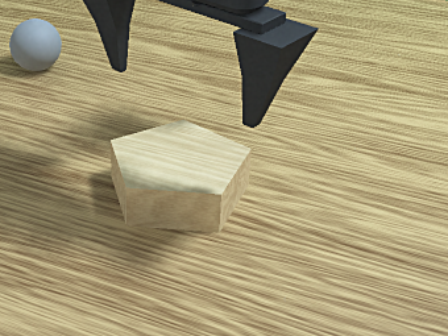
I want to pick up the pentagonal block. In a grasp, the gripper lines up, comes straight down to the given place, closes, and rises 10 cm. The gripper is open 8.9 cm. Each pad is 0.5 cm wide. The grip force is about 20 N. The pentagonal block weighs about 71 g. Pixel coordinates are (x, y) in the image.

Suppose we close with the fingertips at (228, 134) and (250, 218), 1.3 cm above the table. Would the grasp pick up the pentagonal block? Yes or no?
No
